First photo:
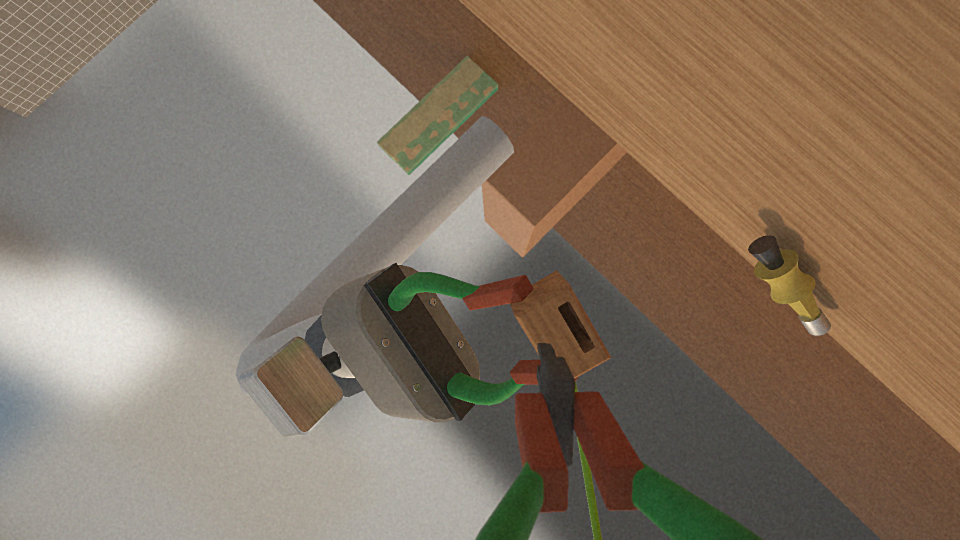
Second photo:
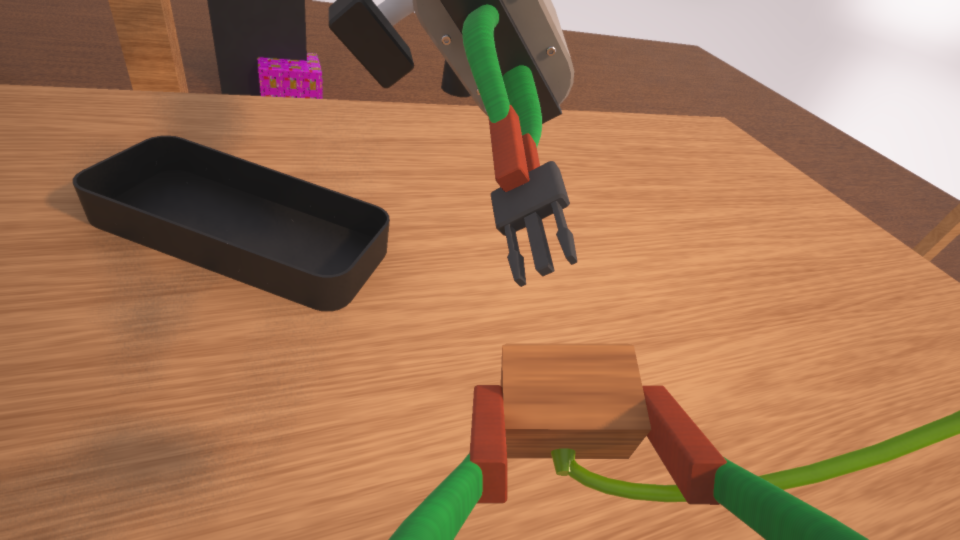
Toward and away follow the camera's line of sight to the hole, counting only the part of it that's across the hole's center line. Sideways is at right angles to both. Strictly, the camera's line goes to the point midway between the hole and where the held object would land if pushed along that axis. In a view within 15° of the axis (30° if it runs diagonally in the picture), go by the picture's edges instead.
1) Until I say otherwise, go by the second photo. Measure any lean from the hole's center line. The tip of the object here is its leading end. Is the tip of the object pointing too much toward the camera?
No
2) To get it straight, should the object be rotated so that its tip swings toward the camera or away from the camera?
Toward the camera
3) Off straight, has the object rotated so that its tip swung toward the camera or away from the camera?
Away from the camera
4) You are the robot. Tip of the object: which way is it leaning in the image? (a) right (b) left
a
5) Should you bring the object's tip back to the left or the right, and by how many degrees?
The left, 6°
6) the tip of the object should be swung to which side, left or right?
left
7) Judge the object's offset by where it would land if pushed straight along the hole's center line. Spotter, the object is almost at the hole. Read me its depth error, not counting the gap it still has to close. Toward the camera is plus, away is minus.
+19.9 mm
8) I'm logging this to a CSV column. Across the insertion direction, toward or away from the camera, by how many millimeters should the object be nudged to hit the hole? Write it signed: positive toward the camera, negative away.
-19.9
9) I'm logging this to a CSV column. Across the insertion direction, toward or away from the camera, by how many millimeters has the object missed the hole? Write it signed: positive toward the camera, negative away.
19.9
